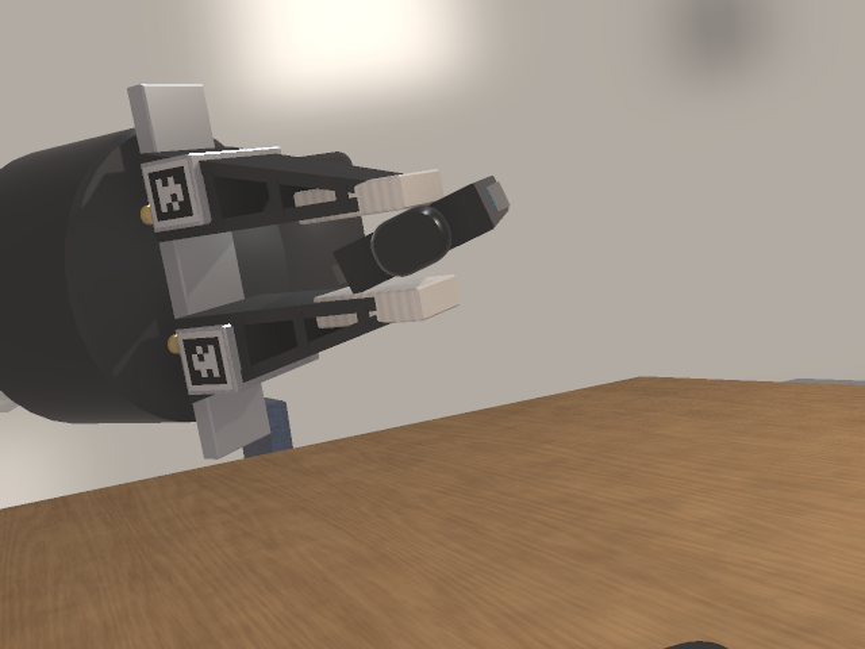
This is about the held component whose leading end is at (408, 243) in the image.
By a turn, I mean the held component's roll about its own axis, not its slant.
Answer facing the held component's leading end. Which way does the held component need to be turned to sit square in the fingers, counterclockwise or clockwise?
clockwise
